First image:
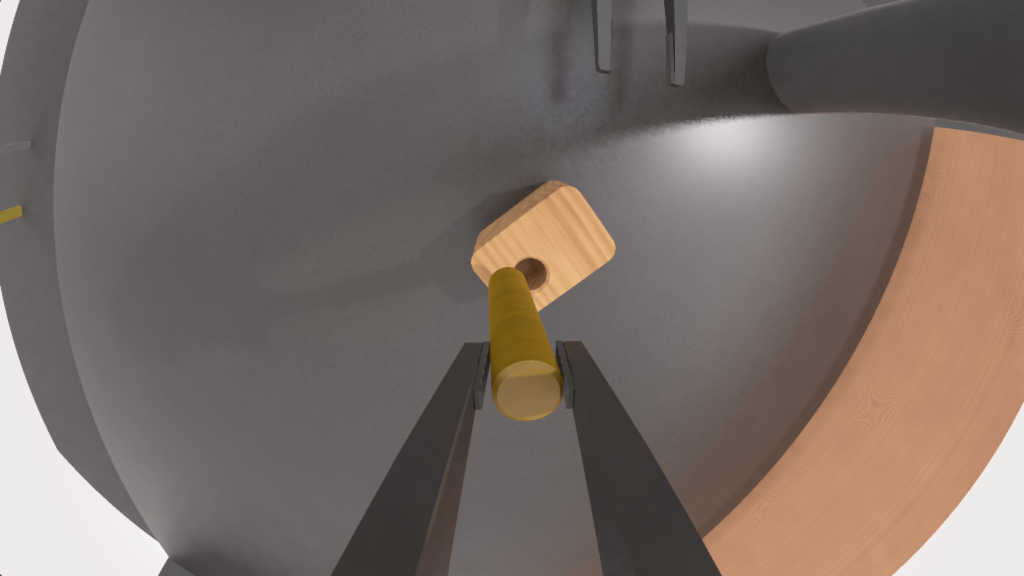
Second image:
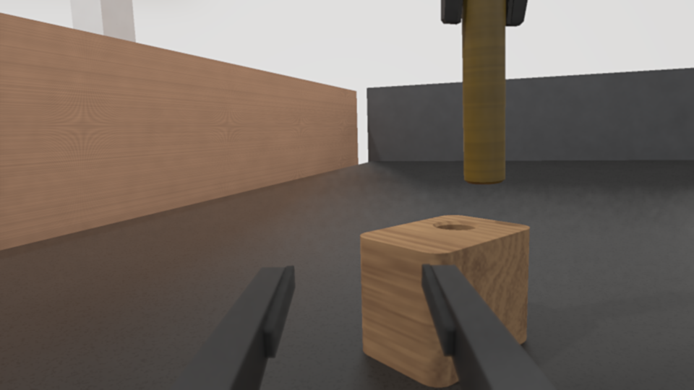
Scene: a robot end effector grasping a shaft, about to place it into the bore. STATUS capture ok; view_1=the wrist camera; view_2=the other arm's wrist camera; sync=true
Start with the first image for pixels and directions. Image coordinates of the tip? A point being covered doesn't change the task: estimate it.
(507, 284)

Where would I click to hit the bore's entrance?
(530, 275)

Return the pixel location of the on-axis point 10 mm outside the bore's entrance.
(531, 280)

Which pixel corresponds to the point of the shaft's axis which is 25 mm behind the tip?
(510, 300)

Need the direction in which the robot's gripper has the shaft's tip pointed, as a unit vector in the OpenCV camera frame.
[-0.07, -0.30, 0.95]

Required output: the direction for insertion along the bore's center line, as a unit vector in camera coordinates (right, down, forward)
[-0.04, -0.34, 0.94]

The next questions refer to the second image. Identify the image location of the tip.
(484, 181)

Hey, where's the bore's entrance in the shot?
(456, 225)

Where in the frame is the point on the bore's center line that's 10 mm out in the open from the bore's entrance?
(456, 206)

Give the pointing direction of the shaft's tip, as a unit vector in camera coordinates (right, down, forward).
[0.06, 0.98, 0.19]

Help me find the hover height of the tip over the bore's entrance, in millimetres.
22.7

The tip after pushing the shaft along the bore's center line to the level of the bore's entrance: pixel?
(483, 225)

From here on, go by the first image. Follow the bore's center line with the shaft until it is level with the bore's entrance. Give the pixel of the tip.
(506, 271)

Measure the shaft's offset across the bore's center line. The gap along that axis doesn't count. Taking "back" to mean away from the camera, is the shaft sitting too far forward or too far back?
too far forward

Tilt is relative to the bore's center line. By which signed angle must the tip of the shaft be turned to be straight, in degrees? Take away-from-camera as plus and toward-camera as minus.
-2°

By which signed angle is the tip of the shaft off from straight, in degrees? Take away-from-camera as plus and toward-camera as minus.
+2°

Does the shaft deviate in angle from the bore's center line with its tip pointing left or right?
Left

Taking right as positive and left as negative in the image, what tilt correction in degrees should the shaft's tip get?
3°
